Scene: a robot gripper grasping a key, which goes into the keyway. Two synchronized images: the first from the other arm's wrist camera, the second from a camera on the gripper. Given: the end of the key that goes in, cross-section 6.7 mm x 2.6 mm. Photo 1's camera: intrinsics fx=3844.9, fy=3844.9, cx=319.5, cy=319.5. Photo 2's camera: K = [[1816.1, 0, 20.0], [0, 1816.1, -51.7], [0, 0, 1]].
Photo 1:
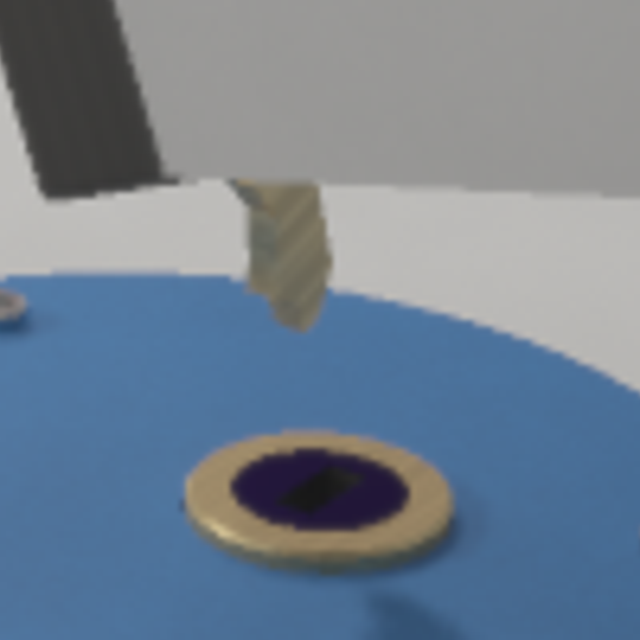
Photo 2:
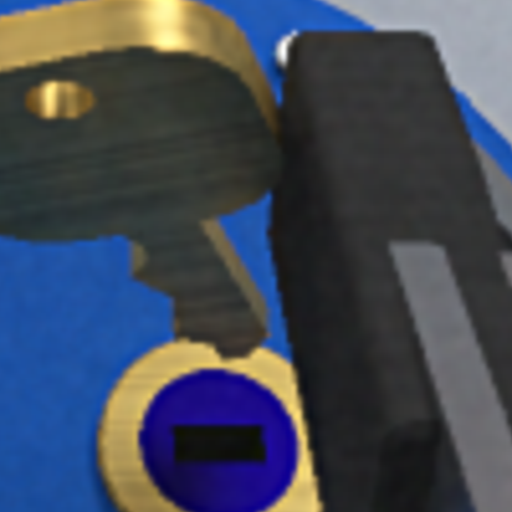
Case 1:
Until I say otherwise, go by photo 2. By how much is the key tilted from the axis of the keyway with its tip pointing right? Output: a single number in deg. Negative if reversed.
19.7
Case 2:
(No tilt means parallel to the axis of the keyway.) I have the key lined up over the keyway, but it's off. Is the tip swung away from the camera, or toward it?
Away from the camera.
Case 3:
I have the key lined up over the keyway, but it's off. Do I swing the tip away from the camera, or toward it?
Toward the camera.
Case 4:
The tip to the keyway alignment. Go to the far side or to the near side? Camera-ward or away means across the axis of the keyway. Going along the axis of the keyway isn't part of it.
Near side
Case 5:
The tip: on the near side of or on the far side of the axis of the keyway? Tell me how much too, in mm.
Far side, 3 mm
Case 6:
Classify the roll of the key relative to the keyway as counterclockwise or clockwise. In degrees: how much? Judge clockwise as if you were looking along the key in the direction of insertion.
Clockwise, 0.7°
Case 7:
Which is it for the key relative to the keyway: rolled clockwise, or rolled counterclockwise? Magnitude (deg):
Clockwise, 0.7°
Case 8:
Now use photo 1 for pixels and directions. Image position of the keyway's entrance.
[320, 490]
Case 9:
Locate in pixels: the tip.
[297, 318]
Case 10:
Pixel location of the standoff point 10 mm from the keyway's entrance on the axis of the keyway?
[326, 362]
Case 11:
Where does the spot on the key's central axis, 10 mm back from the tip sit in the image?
[276, 212]
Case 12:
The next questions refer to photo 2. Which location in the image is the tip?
[234, 342]
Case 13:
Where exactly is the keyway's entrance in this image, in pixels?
[219, 443]
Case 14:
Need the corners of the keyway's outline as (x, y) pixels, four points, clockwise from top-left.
[171, 424], [263, 424], [266, 462], [174, 463]
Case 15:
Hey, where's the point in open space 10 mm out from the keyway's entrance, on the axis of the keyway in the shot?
[232, 390]
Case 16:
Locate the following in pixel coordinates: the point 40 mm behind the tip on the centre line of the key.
[57, 72]
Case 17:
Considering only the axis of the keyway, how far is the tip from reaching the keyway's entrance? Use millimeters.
13 mm
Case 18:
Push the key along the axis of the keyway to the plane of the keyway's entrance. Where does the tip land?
[217, 412]
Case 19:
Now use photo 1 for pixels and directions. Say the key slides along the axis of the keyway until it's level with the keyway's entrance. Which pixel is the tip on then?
[289, 479]
